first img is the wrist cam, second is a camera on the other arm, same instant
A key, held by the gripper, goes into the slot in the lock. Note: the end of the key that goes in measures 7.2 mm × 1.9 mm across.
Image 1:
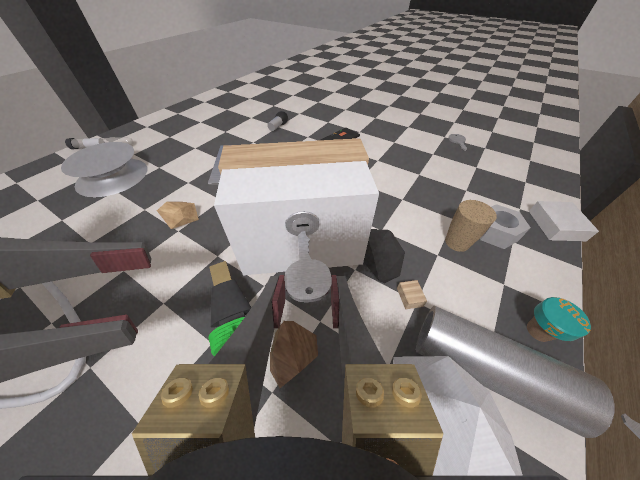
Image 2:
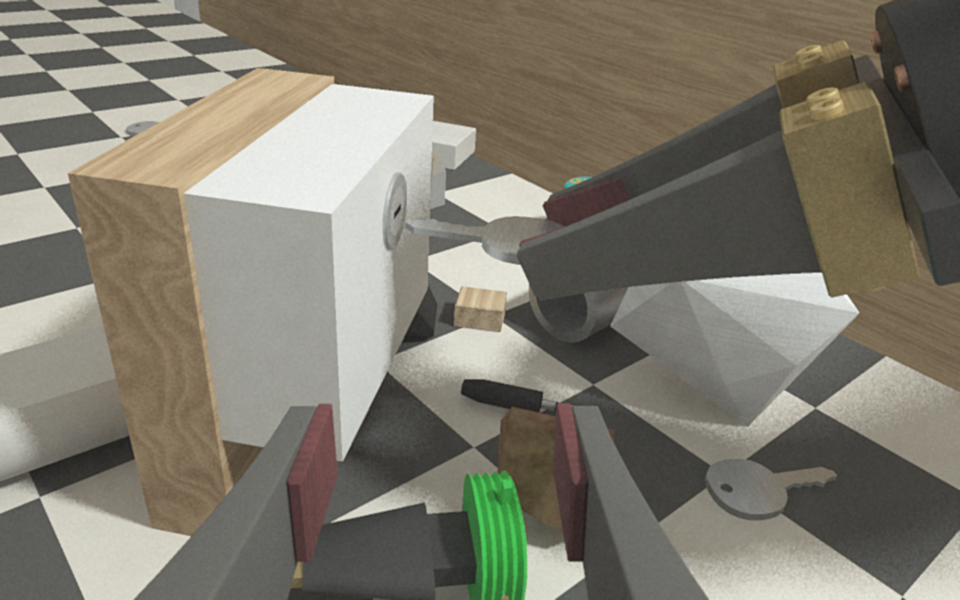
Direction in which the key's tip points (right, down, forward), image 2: [-0.98, -0.15, 0.12]

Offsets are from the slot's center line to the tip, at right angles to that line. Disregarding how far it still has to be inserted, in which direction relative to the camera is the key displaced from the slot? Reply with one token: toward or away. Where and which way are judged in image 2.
away

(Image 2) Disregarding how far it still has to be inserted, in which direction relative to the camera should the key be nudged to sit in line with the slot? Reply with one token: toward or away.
toward
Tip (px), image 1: (303, 232)
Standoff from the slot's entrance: 2.6 mm
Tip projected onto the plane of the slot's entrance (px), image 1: (303, 229)
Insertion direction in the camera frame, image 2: [-0.98, -0.15, 0.12]
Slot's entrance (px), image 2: (397, 211)
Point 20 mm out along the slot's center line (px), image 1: (305, 251)
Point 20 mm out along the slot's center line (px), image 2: (468, 221)
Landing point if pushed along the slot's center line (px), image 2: (397, 222)
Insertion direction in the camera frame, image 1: [-0.11, -0.76, 0.64]
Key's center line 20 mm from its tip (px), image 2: (477, 233)
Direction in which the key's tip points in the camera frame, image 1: [-0.11, -0.76, 0.64]
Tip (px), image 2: (406, 223)
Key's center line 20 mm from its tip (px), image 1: (306, 258)
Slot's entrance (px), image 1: (302, 225)
